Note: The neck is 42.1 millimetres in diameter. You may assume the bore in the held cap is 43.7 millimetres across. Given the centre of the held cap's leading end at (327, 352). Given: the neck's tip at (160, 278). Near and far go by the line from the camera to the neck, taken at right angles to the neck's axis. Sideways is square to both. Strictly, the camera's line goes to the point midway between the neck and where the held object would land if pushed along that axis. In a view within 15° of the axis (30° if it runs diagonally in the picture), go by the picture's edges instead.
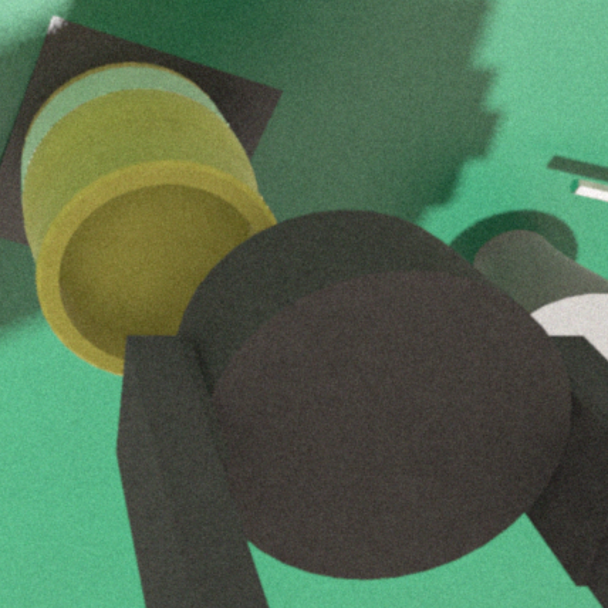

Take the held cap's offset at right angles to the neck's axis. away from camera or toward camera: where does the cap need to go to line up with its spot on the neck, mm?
toward camera, 16.7 mm
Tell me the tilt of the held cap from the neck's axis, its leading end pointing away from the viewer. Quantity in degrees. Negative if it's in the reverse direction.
4.5
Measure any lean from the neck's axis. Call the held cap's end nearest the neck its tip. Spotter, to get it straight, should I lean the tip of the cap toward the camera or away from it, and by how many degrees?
Toward the camera, 4.5°
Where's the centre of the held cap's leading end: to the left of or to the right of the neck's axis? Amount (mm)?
19.5 mm right
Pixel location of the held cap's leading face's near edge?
(272, 224)
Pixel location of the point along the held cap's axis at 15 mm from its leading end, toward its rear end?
(360, 401)
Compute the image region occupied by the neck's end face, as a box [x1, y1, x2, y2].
[41, 167, 281, 377]
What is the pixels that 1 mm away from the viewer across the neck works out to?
5.2
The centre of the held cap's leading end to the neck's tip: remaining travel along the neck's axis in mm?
12.8 mm
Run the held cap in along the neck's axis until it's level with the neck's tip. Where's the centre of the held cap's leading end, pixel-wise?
(303, 311)
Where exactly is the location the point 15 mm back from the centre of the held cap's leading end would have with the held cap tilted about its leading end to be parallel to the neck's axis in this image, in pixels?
(359, 409)
